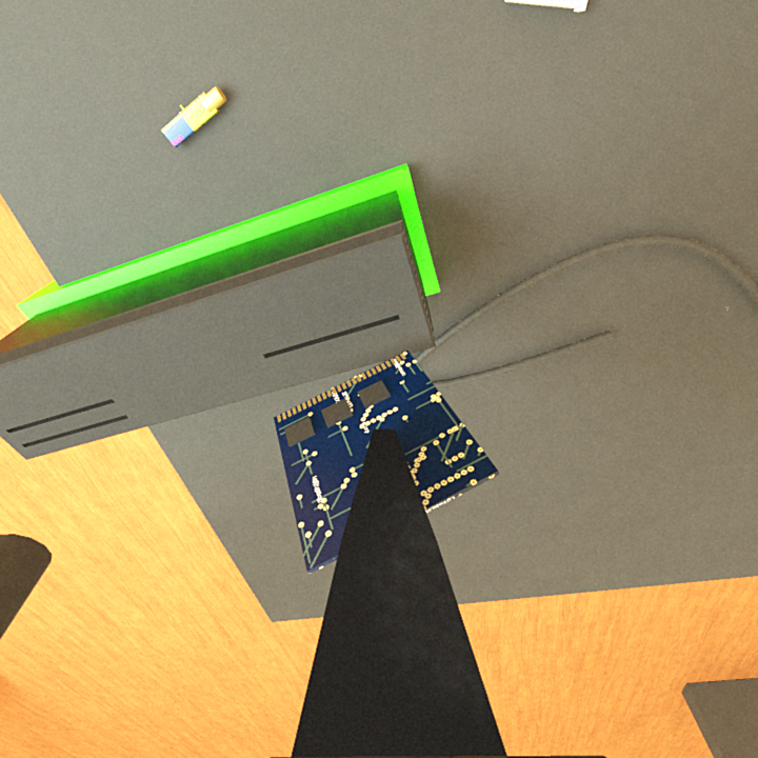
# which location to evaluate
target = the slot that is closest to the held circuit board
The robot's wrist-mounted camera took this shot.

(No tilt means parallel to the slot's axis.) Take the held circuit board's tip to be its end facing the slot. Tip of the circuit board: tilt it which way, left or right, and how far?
18° to the right
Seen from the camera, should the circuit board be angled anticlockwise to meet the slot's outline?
No
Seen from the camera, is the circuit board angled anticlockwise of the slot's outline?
Yes
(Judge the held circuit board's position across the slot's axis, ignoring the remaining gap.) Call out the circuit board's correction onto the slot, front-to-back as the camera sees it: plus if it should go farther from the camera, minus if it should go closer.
-10.3 mm
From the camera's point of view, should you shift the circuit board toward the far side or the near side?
The near side
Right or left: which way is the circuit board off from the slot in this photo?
It's off to the right.
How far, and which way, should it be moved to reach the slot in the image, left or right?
6.9 mm left
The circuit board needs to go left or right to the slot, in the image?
Left
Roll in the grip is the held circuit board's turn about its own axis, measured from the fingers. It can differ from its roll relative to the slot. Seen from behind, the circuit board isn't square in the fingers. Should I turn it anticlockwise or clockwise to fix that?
clockwise
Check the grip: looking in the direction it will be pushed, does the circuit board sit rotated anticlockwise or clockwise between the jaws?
It sits rotated anticlockwise between the jaws.
